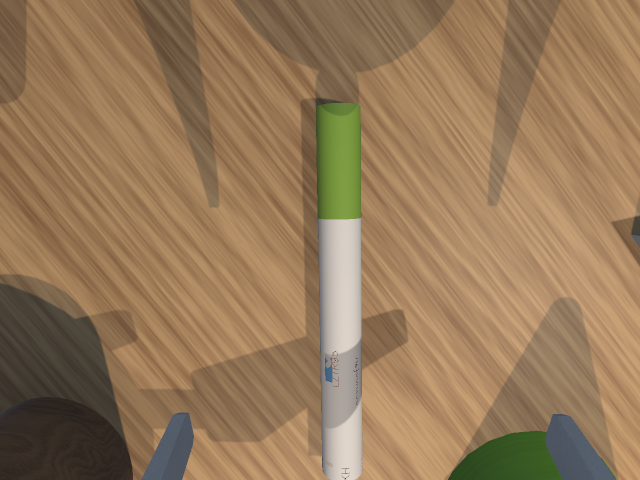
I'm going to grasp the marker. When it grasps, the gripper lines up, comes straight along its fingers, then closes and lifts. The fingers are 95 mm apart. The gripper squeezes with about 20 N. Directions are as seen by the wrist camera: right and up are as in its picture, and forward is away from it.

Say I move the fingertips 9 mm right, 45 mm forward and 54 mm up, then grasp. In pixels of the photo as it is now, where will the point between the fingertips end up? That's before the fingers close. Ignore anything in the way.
[378, 227]

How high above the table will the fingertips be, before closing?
8 mm

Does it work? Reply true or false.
true

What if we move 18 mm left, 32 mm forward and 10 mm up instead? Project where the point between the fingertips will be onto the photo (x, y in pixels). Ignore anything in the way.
[304, 357]

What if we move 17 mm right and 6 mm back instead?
[438, 435]

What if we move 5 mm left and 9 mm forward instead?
[347, 412]

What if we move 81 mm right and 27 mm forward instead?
[604, 390]

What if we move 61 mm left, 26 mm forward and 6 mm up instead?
[172, 373]
